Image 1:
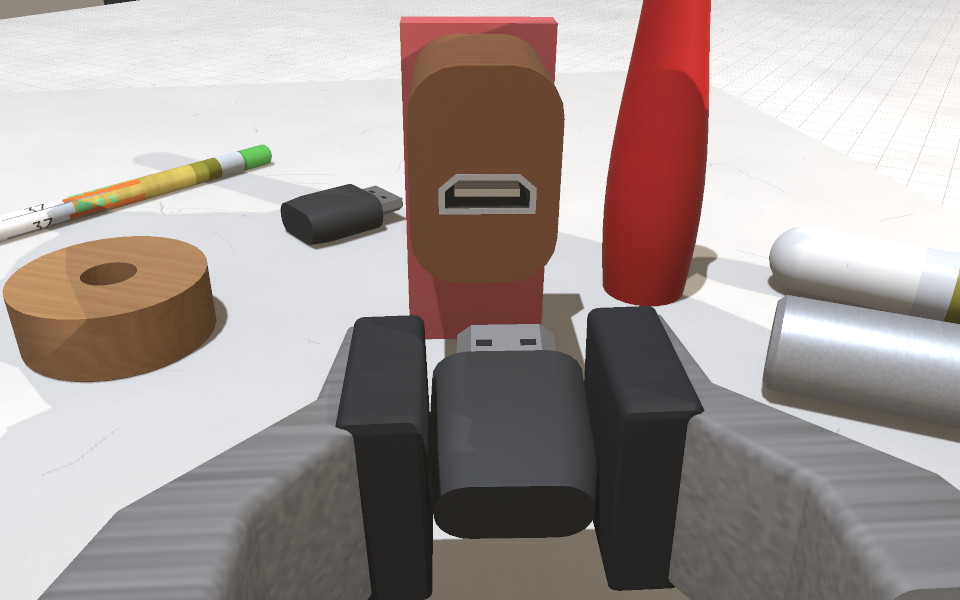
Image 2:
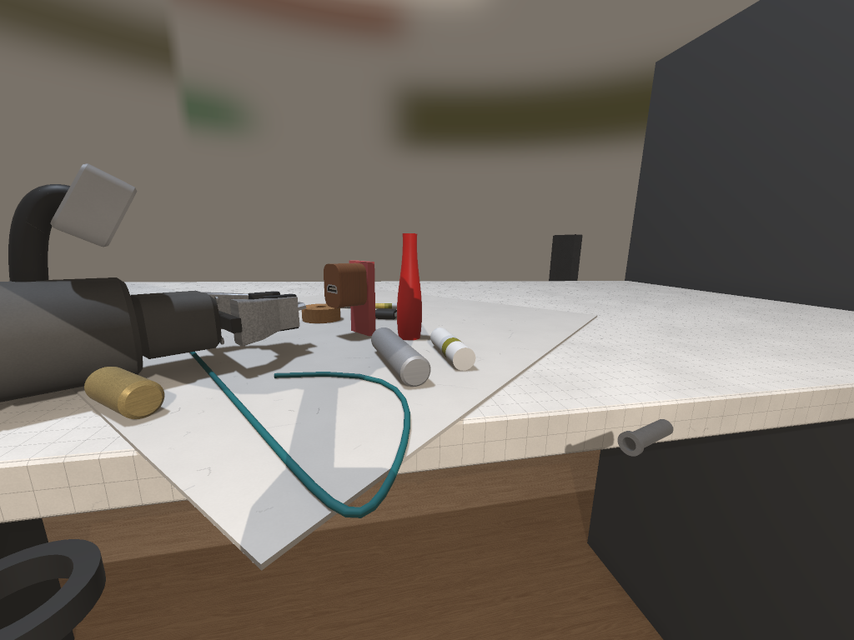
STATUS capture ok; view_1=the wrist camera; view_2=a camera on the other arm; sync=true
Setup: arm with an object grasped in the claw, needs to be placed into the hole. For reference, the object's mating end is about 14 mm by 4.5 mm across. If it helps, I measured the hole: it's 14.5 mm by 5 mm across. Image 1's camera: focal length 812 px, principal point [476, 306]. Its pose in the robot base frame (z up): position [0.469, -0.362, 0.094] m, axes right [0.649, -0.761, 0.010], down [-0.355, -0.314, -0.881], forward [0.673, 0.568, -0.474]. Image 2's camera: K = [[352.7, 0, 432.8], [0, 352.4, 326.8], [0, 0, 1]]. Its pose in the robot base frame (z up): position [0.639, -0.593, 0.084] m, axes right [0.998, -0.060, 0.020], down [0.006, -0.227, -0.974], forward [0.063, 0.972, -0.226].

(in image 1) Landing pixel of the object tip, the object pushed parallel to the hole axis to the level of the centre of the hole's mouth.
[493, 253]
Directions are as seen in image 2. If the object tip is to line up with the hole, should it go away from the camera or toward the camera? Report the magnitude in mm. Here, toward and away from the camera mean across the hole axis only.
0.6 mm toward
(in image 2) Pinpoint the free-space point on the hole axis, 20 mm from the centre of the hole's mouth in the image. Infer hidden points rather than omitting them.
[310, 290]
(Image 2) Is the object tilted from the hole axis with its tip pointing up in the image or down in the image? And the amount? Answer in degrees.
9° up
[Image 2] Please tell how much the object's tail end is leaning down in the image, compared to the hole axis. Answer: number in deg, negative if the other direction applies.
9
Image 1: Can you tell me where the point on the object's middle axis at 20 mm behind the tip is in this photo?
[510, 436]
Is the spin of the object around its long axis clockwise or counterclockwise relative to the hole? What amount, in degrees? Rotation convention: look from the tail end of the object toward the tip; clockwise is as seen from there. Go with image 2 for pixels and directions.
2° counterclockwise
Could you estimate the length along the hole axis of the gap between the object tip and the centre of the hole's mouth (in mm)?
28.7
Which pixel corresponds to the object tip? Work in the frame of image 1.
[505, 335]
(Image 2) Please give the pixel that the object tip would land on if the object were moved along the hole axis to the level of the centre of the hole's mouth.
[333, 301]
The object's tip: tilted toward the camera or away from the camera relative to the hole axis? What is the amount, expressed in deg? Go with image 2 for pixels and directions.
3° toward
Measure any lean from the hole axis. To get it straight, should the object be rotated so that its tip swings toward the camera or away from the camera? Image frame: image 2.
Away from the camera
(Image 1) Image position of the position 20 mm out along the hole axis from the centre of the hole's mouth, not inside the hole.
[494, 241]
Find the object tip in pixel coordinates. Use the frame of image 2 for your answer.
[302, 304]
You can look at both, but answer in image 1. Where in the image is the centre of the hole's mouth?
[487, 194]
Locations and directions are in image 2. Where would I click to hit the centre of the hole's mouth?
[332, 288]
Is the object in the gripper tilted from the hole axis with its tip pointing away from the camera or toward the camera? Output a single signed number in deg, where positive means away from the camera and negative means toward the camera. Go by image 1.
-9
